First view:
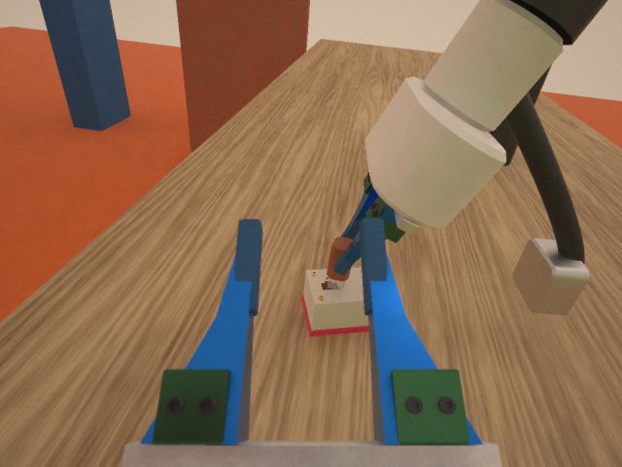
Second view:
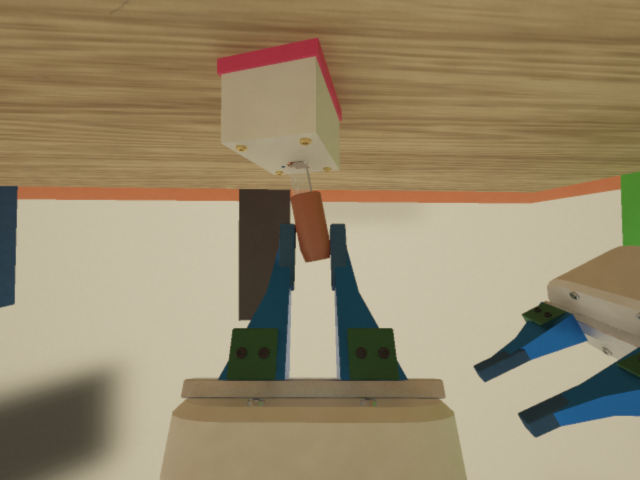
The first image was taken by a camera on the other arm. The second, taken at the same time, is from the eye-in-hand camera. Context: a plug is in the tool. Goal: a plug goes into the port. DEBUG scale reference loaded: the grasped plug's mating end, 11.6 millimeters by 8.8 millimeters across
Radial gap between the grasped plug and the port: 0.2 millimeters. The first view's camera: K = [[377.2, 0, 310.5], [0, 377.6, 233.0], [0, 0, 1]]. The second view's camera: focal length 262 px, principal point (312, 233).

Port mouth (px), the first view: (329, 286)
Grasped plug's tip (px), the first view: (335, 285)
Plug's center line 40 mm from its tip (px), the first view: (342, 249)
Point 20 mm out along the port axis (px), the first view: (332, 265)
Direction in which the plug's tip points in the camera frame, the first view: [-0.08, 0.70, 0.70]
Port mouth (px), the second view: (299, 165)
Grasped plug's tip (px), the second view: (299, 165)
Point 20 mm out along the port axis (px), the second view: (299, 205)
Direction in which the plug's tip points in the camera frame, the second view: [-0.19, -0.98, 0.04]
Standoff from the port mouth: 1.2 mm
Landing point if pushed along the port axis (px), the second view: (299, 162)
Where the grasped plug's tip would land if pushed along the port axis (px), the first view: (335, 287)
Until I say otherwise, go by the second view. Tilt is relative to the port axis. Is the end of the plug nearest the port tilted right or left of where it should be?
left
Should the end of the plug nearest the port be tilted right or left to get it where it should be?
right
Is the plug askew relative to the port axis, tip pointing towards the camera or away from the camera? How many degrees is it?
Away, 1°
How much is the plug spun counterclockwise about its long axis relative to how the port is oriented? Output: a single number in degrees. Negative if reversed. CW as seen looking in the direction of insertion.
-18
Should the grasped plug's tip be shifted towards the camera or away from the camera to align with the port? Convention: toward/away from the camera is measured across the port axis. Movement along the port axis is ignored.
Away
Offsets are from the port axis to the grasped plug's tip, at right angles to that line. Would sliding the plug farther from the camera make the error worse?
No
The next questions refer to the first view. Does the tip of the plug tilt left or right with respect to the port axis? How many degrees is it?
Left, 1°
